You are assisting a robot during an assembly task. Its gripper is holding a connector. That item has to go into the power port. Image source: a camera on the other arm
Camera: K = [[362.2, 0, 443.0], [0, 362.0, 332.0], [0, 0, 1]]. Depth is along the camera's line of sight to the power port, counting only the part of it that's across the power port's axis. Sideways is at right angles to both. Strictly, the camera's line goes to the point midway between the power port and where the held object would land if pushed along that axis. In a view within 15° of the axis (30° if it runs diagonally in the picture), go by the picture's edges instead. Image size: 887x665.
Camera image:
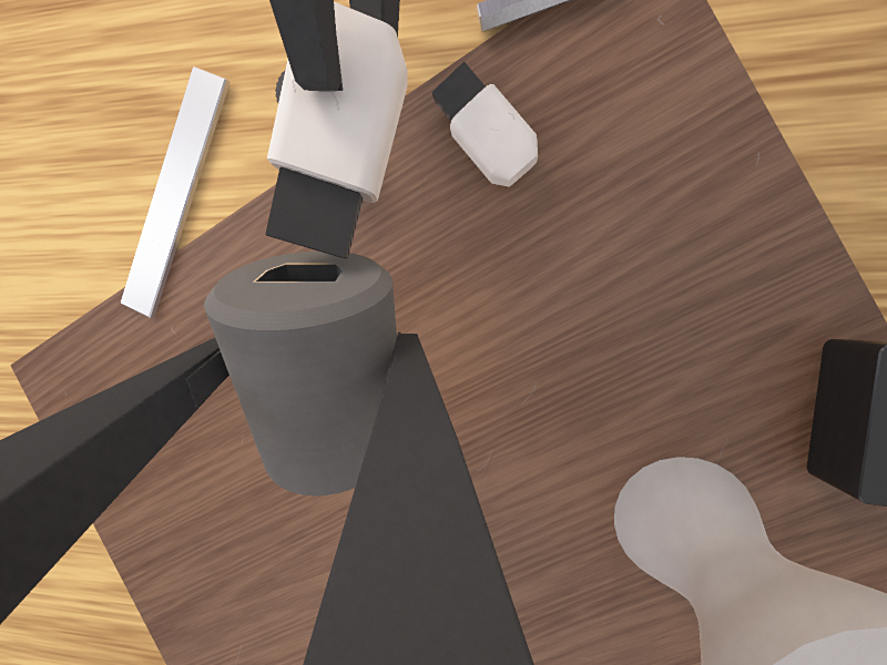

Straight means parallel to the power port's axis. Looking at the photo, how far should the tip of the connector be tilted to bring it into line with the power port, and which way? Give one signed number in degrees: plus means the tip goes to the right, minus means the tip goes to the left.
23.4°

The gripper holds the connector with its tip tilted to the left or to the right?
The tip is tilted to the left.

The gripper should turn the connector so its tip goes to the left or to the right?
So the tip goes to the right.

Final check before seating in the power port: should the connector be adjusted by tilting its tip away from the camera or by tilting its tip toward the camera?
It should be adjusted by tilting its tip 14.3° away from the camera.

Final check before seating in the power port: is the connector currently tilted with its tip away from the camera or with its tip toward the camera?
It is tilted with its tip 14.3° toward the camera.

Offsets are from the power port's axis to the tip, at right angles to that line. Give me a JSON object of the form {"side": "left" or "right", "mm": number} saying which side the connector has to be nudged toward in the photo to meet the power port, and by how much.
{"side": "left", "mm": 2.5}

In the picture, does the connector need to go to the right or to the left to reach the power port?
It needs to go to the left.

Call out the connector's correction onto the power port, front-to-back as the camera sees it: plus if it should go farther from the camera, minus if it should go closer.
-2.0 mm
